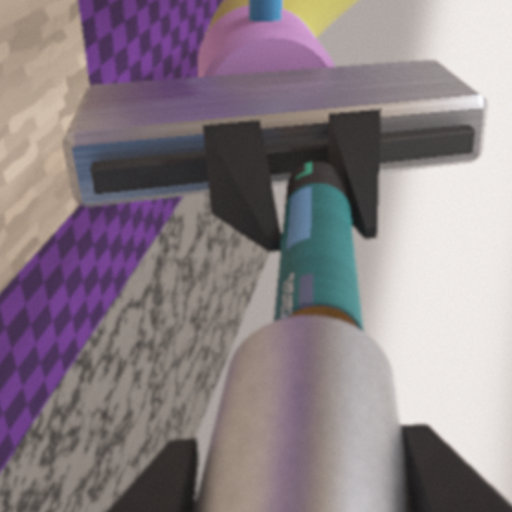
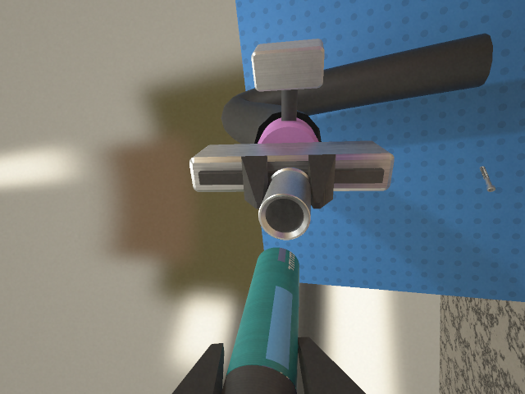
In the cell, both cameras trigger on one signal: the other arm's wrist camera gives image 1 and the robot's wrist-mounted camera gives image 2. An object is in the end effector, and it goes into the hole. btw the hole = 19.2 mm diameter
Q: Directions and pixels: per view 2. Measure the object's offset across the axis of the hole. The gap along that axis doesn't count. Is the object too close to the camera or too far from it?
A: Too far

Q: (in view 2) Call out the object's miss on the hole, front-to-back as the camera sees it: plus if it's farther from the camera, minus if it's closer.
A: +10.7 mm

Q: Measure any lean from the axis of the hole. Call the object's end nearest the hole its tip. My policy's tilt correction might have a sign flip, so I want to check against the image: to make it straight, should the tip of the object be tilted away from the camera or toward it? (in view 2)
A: The tip should be tilted toward the camera.

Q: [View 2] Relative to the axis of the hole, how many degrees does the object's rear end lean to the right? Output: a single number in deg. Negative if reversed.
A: 2
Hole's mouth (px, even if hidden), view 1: [310, 384]
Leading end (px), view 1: [318, 341]
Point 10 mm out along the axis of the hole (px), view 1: [313, 339]
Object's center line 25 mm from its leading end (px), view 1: [317, 266]
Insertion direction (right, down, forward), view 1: [-0.02, 0.32, -0.95]
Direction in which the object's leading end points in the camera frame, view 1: [0.01, 0.34, -0.94]
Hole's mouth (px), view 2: [283, 218]
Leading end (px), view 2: [278, 265]
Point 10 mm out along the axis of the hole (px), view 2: [281, 228]
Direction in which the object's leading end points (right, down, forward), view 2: [0.14, -0.37, 0.92]
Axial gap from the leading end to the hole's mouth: 22.6 mm
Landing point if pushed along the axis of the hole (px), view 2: [283, 236]
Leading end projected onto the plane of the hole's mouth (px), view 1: [314, 438]

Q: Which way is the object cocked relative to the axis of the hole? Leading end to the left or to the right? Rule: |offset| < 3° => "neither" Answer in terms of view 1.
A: neither
